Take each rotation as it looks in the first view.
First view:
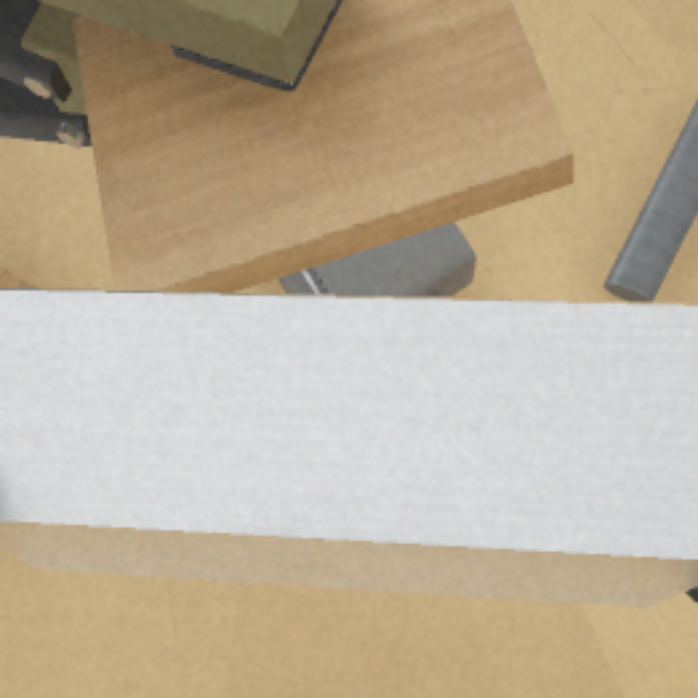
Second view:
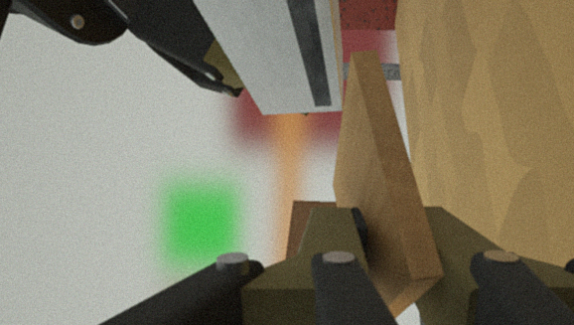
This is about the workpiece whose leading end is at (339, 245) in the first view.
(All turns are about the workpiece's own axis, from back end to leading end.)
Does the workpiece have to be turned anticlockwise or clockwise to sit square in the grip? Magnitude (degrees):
2.7 degrees clockwise

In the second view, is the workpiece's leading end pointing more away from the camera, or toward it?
Away

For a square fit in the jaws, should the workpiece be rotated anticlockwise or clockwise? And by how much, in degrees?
2.7 degrees clockwise
